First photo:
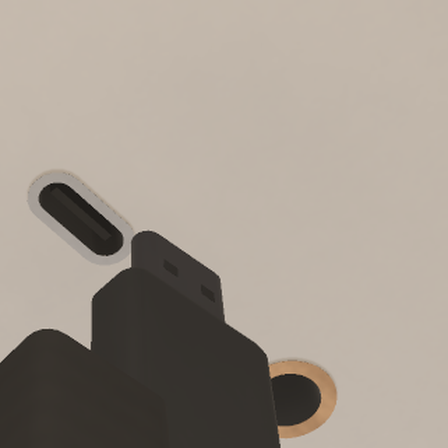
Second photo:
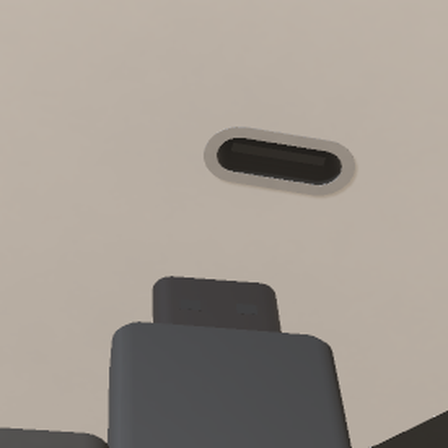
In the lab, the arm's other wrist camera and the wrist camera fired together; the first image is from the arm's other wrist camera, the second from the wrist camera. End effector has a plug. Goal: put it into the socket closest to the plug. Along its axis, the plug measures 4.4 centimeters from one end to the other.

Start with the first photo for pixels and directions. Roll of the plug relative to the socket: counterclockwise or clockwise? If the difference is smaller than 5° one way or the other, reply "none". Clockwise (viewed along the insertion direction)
Counterclockwise
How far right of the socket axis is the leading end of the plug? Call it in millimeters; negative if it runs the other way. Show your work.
Tip at (175, 260), socket at (81, 219)
Gap along the axis ≈ 8.0 mm
Pushed straight in, it lands at (164, 204)
Its miss has a component of 84.4 px right
Scale that way ≈ 12.17 px/mm
Offset = 84.4 / 12.17 = 6.9 mm
Final answer: 6.9
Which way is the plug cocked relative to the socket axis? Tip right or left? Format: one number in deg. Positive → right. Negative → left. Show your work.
Tip at (175, 260)
10 mm back along its center line: (182, 355)
If it were straight, that would be at (192, 344)
The difference has a component of 11.6 px left
At about 14.44 px/mm, that's 11.6 / 14.44 = 0.8 mm
Its tail end leans asin(0.8 / 10) = 5° that way, so its tip points right
Final answer: 5
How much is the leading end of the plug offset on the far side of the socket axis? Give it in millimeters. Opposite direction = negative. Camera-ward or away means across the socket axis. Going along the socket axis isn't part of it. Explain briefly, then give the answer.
The first photo: tip at (175, 260), socket at (81, 219)
The second photo: tip at (213, 292), socket at (279, 161)
Let g be the gap along the axis, d the offset away from the first photo's camera, and s the offset to the right in the first photo
s ≈ 6.9 mm
In the first photo it looks 3.7 mm out along the axis: 0.54 g + 0.84 d - 0.05 s = 3.7
In the second photo it looks 8.2 mm out along the axis: 0.61 g - 0.66 d + 0.44 s = 8.2
Solving: g = 8.1 mm, d = -0.4 mm
Final answer: -0.4
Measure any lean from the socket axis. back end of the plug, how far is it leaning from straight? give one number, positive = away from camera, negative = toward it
+5°
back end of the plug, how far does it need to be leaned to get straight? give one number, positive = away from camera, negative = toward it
-5°
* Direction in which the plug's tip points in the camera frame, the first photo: [0.06, -0.52, 0.85]
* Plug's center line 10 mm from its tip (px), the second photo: (222, 389)
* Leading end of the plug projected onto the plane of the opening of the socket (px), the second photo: (207, 216)
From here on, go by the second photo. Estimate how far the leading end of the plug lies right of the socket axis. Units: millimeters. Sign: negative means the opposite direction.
-5.4
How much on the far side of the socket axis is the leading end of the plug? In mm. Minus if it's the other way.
4.4
